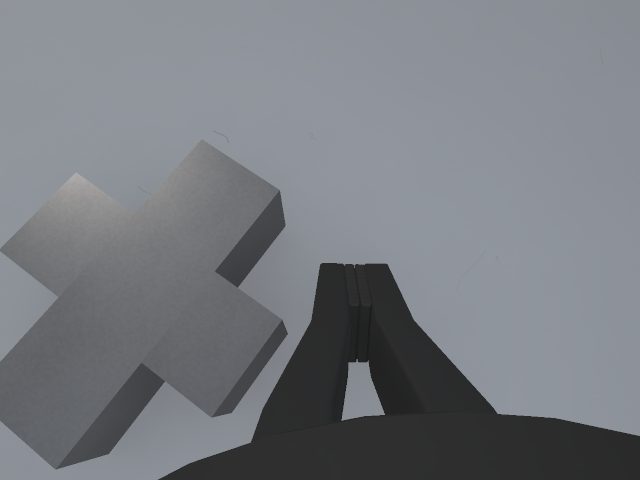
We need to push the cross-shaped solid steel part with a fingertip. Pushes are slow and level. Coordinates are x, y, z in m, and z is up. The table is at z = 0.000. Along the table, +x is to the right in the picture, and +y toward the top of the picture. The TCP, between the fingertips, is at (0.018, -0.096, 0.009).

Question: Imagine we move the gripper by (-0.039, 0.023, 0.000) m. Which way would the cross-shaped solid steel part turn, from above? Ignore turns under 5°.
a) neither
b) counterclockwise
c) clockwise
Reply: b

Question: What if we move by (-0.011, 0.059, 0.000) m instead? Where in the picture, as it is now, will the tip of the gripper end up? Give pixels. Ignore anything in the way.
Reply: (311, 96)

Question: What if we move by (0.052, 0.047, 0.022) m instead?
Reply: (569, 82)

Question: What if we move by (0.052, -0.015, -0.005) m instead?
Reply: (554, 352)

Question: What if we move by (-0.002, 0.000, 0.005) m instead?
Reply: (345, 286)
